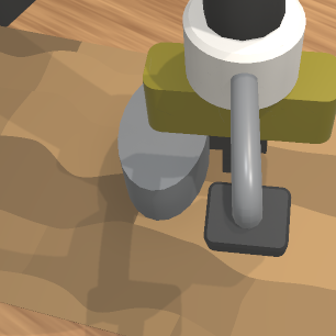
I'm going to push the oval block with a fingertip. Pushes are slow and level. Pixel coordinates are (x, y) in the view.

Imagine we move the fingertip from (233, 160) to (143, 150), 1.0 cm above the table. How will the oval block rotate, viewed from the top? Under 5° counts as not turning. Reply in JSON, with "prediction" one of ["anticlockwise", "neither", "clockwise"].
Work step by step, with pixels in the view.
In the view, it goes mostly left.
The center of mass is at (165, 144). Projected to the push's height, it's at (167, 152).
The push's line passes through the center of mass.
Pushing left, through the center of mass, slides it with almost no turn.
Answer: {"prediction": "neither"}
